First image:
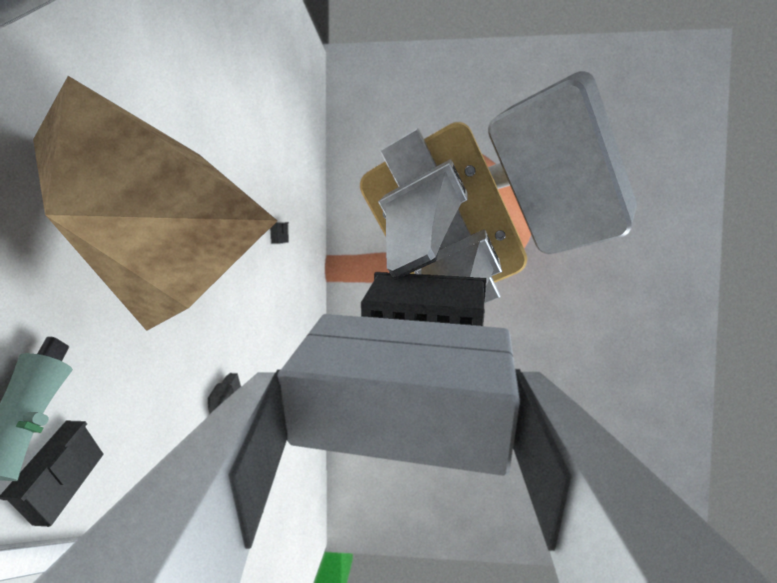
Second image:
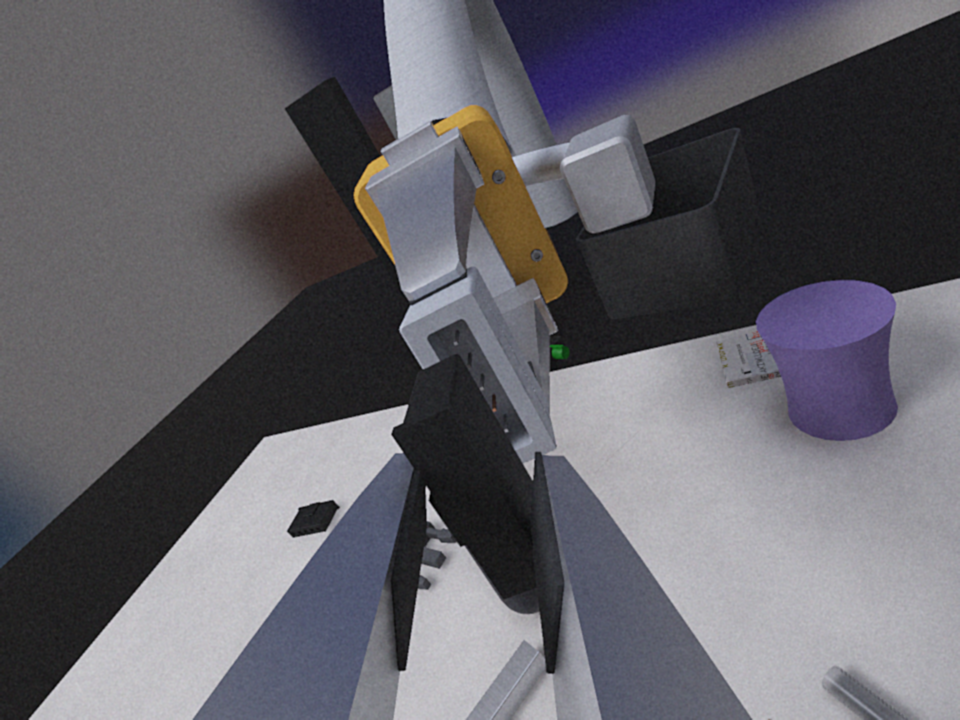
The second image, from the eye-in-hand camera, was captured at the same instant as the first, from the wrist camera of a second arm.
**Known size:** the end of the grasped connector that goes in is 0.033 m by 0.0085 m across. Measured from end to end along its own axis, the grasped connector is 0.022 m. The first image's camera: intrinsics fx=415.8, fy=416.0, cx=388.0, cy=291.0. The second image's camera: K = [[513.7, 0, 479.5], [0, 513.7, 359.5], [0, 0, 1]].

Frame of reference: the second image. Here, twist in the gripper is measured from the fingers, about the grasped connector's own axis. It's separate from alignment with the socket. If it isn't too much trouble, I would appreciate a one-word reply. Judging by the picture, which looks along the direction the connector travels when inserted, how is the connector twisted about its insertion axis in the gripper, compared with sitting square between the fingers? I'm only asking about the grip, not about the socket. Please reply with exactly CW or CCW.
CCW
